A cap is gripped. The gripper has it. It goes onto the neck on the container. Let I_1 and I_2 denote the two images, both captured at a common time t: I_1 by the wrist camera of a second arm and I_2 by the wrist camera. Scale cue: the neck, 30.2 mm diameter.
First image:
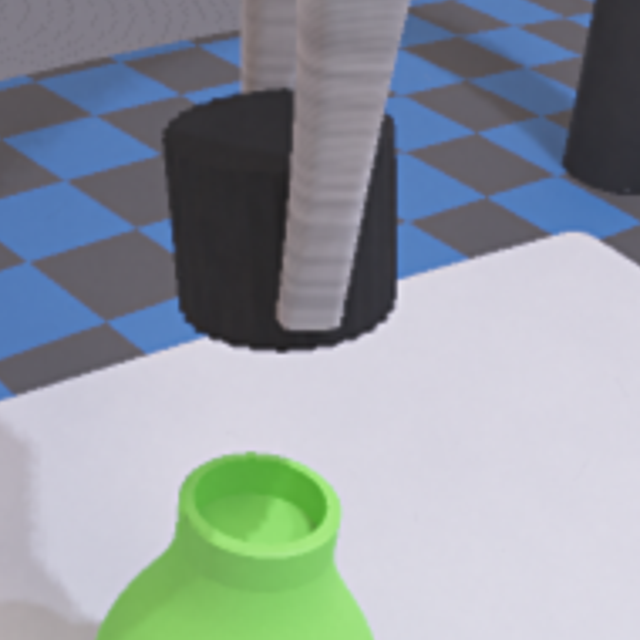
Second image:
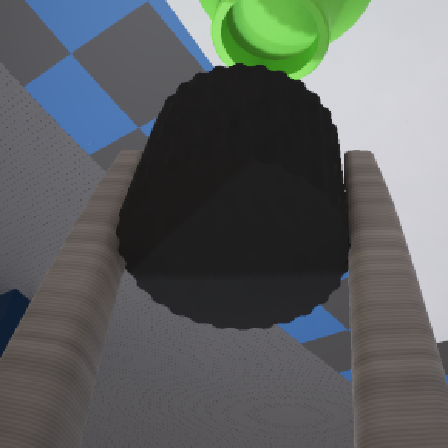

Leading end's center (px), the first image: (287, 297)
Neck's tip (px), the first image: (260, 500)
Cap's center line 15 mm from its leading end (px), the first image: (283, 214)
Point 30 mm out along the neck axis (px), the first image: (278, 363)
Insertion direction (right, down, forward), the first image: [-0.03, 0.75, 0.66]
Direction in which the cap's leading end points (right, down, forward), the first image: [0.11, 0.78, 0.62]
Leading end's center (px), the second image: (245, 148)
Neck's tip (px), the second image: (269, 36)
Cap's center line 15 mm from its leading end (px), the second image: (239, 195)
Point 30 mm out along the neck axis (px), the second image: (255, 107)
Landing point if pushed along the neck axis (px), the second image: (267, 36)
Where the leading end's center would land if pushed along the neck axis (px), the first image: (261, 501)
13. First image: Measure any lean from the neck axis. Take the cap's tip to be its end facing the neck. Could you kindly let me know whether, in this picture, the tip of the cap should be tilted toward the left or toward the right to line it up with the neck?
The tip should be tilted toward the left.
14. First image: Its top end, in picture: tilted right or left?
left
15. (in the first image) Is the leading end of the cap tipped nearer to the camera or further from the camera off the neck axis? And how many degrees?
2° nearer
